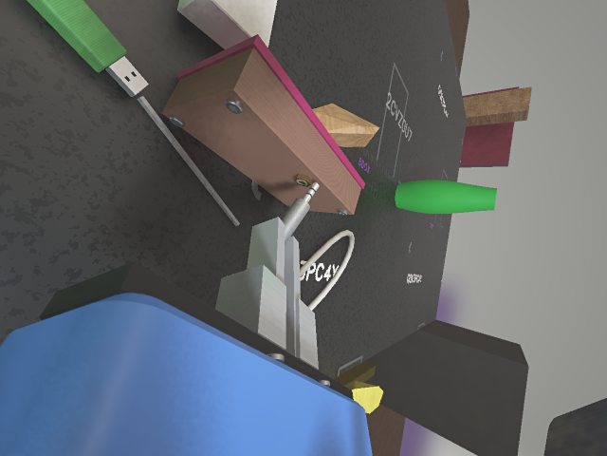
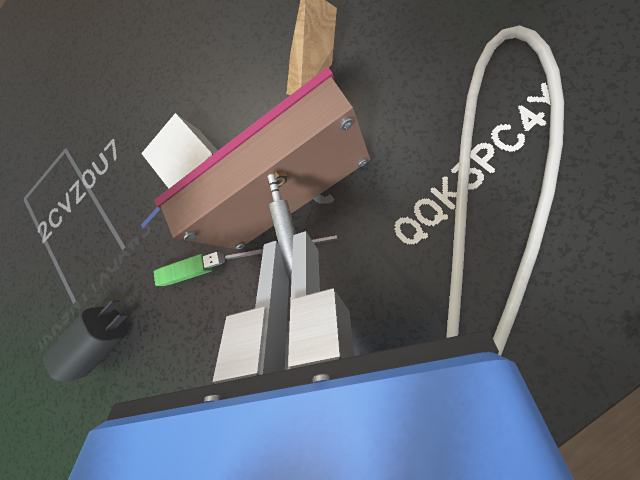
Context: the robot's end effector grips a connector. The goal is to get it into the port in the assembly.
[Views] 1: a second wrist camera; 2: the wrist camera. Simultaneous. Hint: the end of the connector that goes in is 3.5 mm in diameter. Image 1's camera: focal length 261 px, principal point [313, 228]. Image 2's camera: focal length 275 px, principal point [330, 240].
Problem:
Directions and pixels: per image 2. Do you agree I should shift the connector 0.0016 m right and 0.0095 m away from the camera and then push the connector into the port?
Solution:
Not yet. Tilt the connector's rear end 14° right and 9° toward the camera, pivoting on its leading end. Then make that move, and slide it straight in.
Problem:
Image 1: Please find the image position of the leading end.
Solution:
[316, 184]
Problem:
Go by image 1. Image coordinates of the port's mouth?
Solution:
[302, 182]
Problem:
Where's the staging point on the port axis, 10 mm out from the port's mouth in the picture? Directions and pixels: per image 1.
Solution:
[296, 198]
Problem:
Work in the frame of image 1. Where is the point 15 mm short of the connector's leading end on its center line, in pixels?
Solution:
[301, 205]
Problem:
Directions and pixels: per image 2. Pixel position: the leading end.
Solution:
[271, 174]
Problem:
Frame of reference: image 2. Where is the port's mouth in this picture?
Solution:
[278, 181]
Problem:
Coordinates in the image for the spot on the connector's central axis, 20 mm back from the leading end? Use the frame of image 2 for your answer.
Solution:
[281, 215]
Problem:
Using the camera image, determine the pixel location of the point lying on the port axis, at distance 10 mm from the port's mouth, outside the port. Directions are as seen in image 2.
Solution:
[287, 197]
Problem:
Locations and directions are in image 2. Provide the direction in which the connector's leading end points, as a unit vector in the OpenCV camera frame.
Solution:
[-0.26, -0.96, 0.11]
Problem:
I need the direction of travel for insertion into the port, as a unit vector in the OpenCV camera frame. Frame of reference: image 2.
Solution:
[-0.48, -0.84, 0.26]
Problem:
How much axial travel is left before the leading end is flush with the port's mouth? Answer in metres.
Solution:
0.0005 m
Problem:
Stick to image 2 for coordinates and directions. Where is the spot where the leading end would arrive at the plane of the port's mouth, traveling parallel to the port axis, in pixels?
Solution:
[270, 174]
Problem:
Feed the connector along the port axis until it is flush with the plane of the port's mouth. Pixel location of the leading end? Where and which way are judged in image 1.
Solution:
[317, 183]
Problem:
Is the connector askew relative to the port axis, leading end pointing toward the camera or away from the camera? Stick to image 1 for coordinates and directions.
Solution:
away
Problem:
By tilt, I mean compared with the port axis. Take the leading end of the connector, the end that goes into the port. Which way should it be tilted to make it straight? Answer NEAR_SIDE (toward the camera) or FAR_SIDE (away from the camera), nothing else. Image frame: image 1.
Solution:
NEAR_SIDE
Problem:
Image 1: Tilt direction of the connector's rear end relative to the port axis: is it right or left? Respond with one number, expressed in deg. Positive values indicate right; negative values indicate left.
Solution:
-15
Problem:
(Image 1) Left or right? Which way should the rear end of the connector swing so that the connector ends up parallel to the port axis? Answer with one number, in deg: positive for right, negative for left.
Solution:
15
